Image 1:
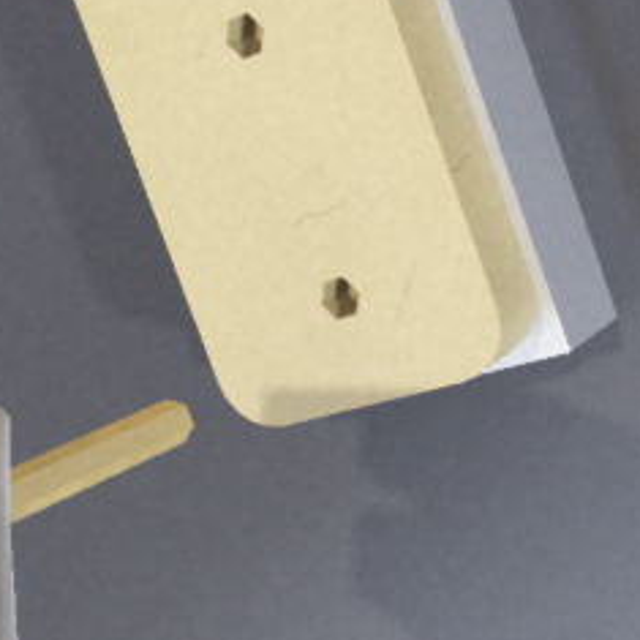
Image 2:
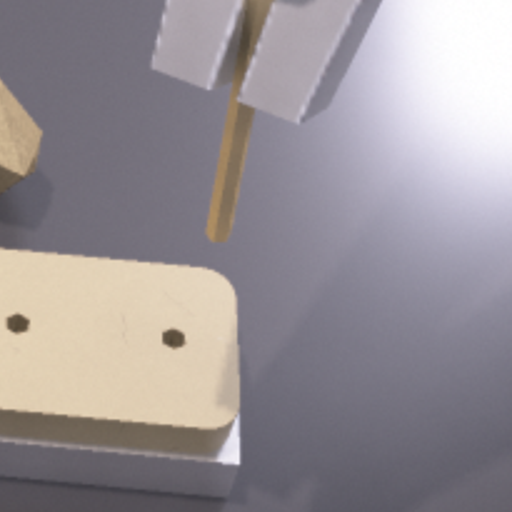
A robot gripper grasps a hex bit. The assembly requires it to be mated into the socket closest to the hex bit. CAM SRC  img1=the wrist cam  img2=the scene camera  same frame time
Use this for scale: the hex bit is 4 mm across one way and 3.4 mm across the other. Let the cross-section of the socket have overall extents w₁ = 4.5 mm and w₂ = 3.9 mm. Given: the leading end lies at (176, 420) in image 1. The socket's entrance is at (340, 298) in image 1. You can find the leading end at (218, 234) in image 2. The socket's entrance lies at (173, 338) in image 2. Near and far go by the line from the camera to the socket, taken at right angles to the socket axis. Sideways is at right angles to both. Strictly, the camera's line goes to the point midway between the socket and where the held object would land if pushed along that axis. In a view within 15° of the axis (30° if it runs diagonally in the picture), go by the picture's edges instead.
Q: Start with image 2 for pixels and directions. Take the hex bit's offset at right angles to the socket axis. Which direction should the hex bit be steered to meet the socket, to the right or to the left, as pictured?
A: It should be steered to the left.
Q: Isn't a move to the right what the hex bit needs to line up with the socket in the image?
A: No
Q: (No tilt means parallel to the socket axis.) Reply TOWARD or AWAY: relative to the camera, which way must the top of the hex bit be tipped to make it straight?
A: AWAY
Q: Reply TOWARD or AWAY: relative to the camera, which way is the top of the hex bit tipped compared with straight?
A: TOWARD
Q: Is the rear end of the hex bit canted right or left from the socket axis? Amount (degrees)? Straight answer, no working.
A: Left, 4°
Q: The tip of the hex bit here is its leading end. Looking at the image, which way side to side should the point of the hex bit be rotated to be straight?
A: Left
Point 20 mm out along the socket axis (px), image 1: (229, 363)
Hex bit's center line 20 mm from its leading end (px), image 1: (30, 486)
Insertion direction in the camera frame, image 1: [0.59, -0.36, 0.72]
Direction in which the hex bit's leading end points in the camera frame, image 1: [0.63, -0.30, 0.71]
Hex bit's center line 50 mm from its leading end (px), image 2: (259, 12)
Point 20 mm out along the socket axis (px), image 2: (194, 267)
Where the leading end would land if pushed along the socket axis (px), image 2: (186, 341)
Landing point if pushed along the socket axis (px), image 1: (344, 319)
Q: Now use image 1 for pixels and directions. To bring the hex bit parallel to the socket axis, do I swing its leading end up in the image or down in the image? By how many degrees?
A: Up, 4°
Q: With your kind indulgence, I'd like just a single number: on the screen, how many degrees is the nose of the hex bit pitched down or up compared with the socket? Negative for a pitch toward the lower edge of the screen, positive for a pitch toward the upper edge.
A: -4°
